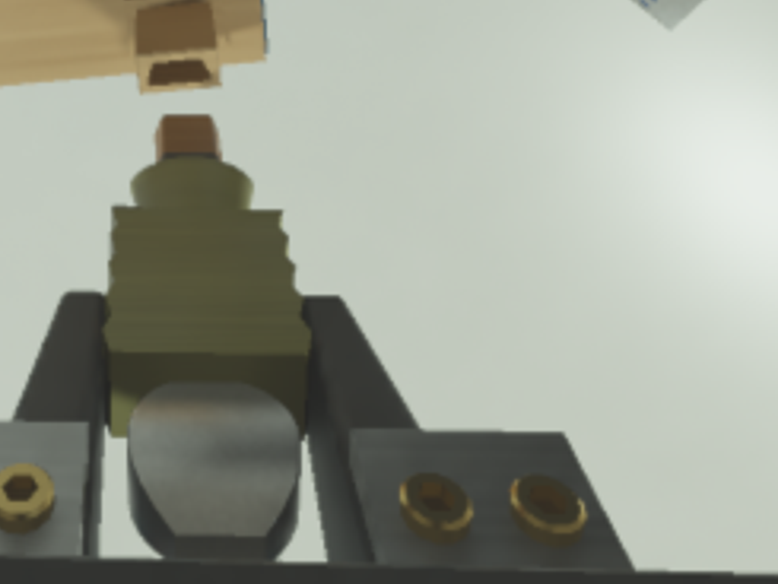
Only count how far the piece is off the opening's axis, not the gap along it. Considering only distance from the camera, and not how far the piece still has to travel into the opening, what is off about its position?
It is too far from the camera
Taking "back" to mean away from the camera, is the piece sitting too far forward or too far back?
too far back
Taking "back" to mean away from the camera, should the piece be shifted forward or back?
forward
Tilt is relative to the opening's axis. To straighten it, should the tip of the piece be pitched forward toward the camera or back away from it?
The tip should be pitched forward toward the camera.
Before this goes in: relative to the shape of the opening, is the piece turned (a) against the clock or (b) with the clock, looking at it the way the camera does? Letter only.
b
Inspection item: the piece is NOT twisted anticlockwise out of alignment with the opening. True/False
True
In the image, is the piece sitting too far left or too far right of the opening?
Right
